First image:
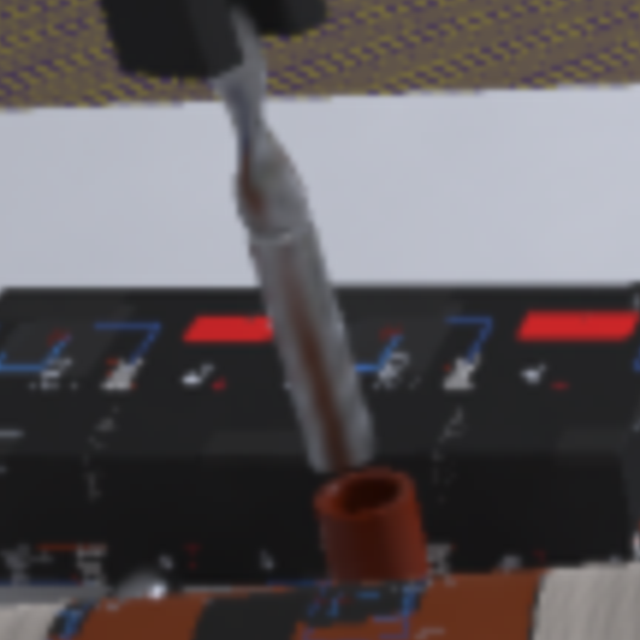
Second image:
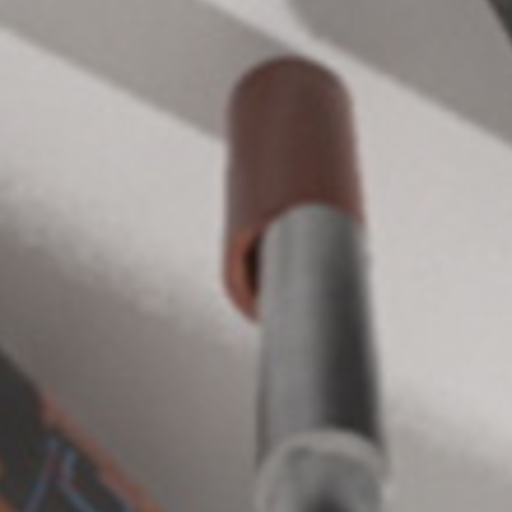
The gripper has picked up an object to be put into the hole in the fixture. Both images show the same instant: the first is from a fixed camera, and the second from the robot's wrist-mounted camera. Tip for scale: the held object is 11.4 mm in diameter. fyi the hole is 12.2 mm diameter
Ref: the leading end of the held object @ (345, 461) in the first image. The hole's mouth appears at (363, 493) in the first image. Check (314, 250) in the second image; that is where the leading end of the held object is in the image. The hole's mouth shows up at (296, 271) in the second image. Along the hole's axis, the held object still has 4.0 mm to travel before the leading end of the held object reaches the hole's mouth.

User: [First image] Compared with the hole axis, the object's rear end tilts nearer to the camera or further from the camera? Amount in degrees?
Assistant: 4° further
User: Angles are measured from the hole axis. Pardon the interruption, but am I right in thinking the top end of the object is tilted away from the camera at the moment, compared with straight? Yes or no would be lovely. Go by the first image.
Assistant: Yes
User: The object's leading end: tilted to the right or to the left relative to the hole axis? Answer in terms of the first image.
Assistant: right
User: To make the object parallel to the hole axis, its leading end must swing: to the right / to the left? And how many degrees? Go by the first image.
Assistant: 4° left
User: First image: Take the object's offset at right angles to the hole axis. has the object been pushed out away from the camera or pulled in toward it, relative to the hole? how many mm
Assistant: pushed out away from the camera, 5.2 mm
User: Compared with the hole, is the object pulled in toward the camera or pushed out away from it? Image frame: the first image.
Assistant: Pushed out
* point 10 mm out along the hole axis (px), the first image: (353, 441)
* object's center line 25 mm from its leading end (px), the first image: (307, 328)
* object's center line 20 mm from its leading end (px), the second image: (319, 348)
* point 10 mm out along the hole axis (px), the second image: (299, 325)
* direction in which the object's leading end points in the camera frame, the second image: [0.00, -0.31, 0.95]
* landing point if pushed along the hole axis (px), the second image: (313, 230)
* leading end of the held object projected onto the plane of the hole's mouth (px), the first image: (350, 481)
